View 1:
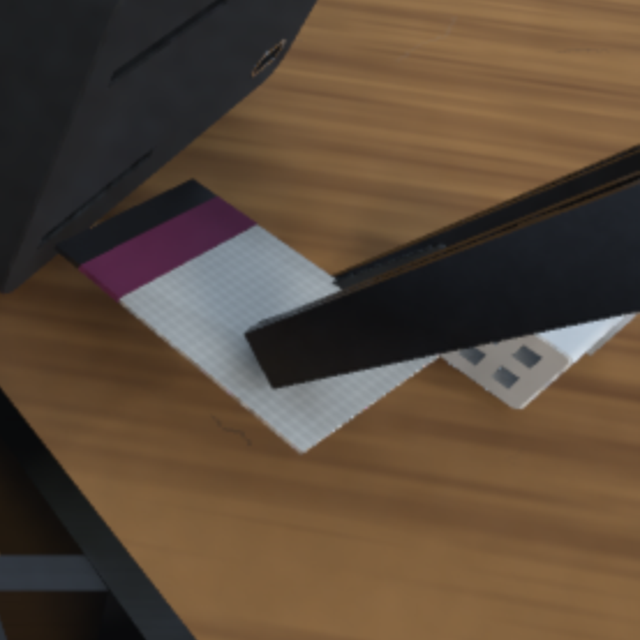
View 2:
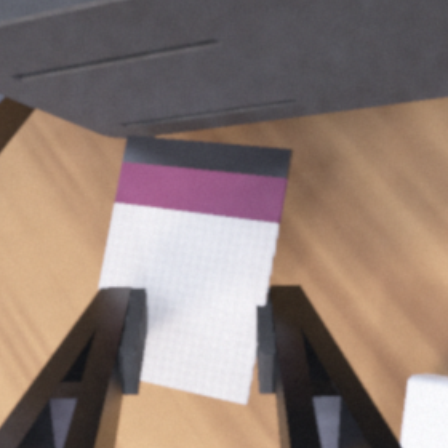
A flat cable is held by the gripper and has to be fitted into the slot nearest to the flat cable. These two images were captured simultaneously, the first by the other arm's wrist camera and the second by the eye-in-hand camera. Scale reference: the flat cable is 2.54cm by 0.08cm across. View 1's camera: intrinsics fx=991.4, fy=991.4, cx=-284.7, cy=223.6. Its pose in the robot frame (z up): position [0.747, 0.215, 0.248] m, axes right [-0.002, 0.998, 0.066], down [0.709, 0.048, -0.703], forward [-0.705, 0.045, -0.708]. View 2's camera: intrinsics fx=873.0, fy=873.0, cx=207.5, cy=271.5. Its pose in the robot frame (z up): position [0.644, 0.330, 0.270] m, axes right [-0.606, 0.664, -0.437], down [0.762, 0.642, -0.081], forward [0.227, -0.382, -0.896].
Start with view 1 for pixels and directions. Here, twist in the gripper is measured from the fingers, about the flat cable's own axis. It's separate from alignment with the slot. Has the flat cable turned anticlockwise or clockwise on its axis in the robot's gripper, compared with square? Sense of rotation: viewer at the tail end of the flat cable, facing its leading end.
Anticlockwise

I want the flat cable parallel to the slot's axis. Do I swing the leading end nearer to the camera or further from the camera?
Nearer

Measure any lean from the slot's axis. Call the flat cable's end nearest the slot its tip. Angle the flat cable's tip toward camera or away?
toward

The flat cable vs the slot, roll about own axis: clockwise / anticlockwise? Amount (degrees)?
0 degrees
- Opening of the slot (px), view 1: (99, 195)
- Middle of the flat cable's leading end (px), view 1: (125, 212)
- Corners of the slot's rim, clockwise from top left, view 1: (43, 237), (153, 147), (149, 157), (39, 247)
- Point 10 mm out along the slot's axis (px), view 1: (169, 238)
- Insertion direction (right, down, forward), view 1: [-0.68, -0.55, 0.49]
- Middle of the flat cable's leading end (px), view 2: (206, 142)
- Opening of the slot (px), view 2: (206, 114)
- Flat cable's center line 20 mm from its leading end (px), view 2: (180, 285)
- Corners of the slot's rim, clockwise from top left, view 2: (121, 124), (293, 99), (298, 103), (127, 127)
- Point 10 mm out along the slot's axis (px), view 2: (206, 185)
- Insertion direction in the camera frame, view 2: [-0.01, -1.00, 0.09]
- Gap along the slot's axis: 3.9 mm
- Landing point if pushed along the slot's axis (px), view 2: (206, 114)
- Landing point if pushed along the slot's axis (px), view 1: (99, 195)

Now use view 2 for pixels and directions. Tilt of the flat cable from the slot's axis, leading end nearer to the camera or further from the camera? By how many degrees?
Nearer, 3 degrees
